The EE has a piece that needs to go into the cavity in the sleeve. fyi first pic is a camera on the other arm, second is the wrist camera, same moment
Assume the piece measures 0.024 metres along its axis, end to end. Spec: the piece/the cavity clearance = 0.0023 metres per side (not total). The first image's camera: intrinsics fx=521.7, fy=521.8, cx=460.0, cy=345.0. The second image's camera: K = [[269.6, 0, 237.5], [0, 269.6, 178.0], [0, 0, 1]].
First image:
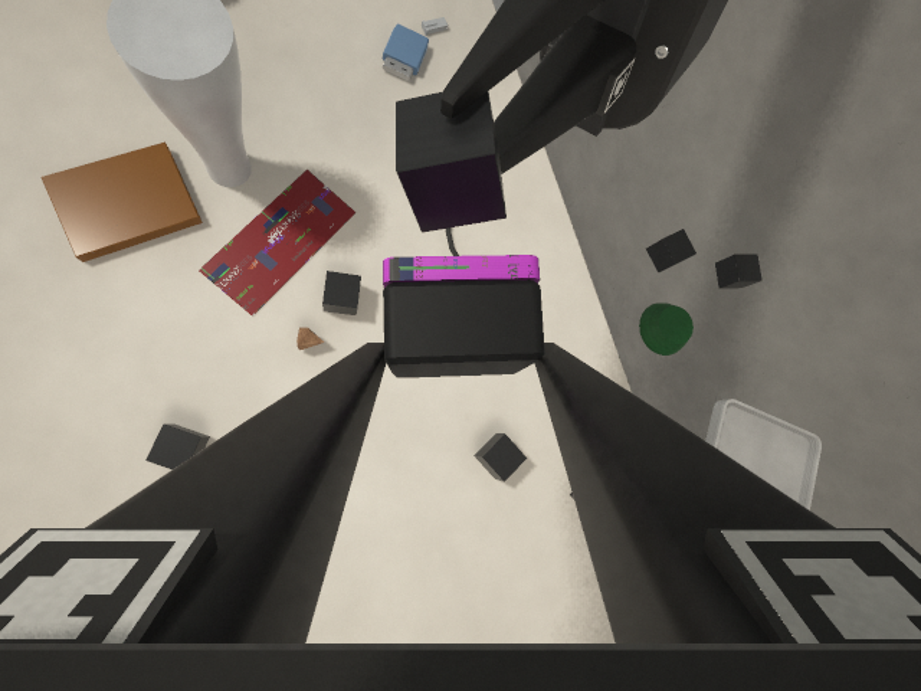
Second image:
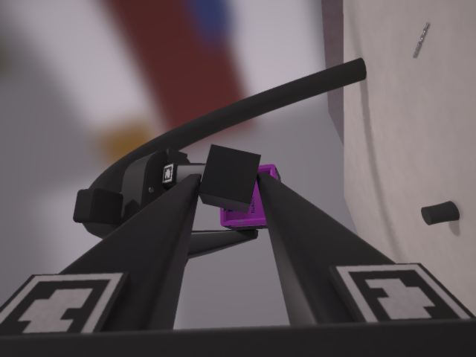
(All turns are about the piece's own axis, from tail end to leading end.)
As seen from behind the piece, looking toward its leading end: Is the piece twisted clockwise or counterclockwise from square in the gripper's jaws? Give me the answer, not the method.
Clockwise
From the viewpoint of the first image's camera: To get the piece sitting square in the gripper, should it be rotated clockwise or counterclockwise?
Clockwise
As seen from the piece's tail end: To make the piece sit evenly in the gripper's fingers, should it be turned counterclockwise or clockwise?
Counterclockwise
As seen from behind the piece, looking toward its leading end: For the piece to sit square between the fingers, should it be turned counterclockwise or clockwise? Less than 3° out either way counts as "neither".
Counterclockwise
